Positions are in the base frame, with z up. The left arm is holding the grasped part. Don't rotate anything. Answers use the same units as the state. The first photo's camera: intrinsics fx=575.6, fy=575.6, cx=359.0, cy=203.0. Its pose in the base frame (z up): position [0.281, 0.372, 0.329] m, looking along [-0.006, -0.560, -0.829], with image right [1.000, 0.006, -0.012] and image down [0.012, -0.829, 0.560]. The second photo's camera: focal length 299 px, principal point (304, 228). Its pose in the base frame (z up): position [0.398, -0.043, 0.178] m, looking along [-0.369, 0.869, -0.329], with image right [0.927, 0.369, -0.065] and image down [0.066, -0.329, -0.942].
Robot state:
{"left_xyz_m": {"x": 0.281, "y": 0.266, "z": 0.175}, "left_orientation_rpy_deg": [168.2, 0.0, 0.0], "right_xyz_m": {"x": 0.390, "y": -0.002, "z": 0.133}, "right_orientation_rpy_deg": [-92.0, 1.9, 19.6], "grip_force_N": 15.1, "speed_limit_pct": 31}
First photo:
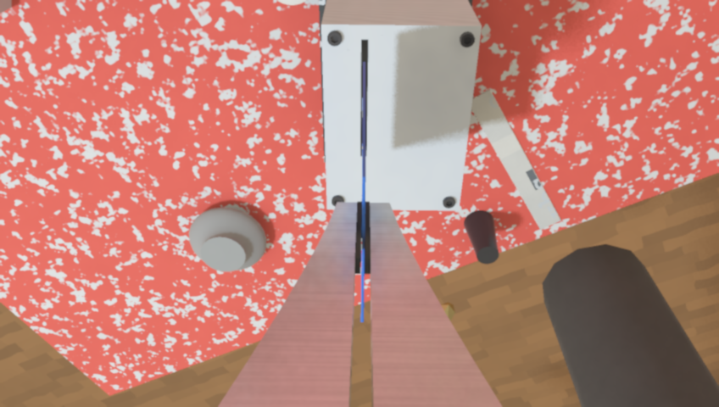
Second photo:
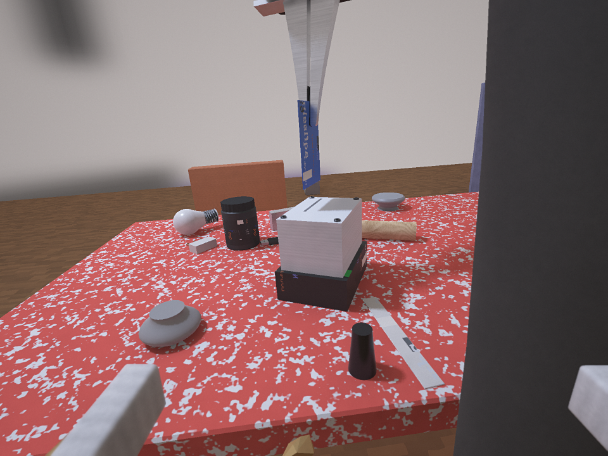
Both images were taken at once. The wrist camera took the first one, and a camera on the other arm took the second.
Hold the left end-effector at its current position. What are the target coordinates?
{"x": 0.281, "y": 0.266, "z": 0.175}

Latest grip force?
15.1 N

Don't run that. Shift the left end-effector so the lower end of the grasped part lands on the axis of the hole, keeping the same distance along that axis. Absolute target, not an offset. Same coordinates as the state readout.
{"x": 0.281, "y": 0.266, "z": 0.175}
